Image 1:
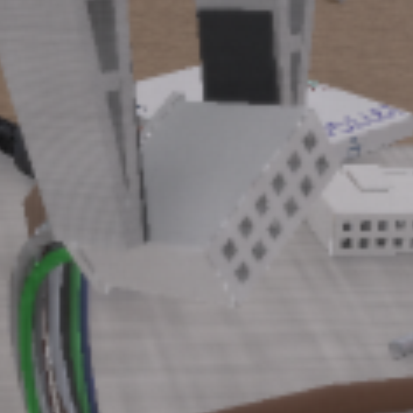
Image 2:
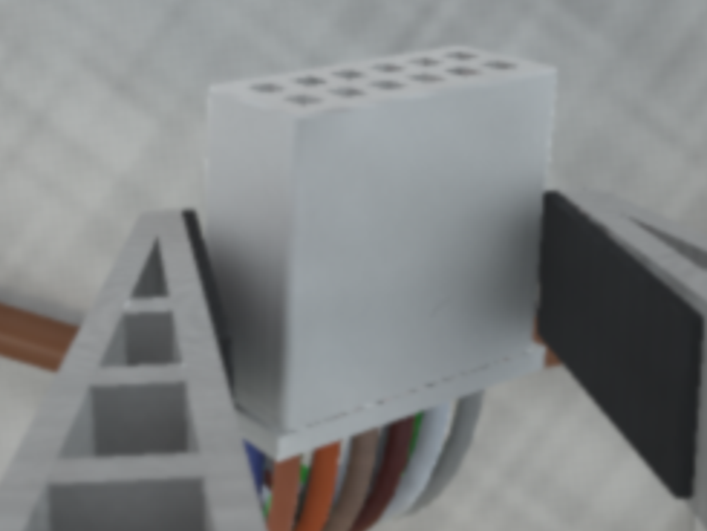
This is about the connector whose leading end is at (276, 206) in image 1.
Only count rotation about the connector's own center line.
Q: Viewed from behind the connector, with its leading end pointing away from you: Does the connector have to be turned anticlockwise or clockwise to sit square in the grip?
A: Anticlockwise

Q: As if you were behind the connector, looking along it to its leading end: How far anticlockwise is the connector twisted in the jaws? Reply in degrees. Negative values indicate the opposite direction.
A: -32

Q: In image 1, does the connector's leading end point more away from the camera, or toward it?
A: Toward

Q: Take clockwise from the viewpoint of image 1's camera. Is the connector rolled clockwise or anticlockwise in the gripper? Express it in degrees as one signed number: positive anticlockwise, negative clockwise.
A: 32
